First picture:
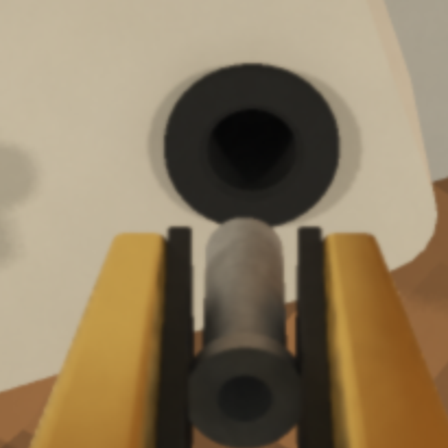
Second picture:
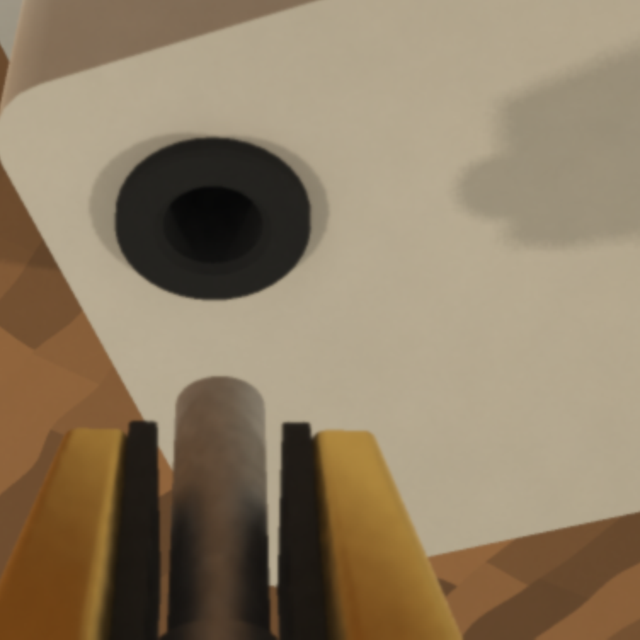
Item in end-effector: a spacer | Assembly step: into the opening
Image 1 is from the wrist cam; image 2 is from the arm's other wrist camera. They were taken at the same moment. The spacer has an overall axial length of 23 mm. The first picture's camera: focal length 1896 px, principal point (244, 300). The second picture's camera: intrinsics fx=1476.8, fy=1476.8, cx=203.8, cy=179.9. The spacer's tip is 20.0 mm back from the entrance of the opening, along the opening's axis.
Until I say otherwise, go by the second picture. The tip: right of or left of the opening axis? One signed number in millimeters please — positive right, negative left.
1
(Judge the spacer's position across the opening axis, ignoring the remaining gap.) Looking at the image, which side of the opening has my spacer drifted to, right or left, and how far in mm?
Right, 1 mm
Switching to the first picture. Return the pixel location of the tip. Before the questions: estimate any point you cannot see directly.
(244, 252)
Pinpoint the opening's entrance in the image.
(251, 153)
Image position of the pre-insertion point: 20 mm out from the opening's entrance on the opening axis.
(252, 252)
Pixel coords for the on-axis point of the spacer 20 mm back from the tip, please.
(244, 376)
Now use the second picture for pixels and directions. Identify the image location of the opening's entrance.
(212, 231)
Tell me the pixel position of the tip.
(220, 407)
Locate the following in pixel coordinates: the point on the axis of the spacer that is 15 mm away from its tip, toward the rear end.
(219, 578)
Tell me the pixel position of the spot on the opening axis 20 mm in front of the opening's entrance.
(210, 407)
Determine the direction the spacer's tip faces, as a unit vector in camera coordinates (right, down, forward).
[0.01, -0.61, 0.79]
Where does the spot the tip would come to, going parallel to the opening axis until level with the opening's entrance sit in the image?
(220, 230)
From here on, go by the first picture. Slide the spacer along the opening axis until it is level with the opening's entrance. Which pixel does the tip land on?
(244, 153)
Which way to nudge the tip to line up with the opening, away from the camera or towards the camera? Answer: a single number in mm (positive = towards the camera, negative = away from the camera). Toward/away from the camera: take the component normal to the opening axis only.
0
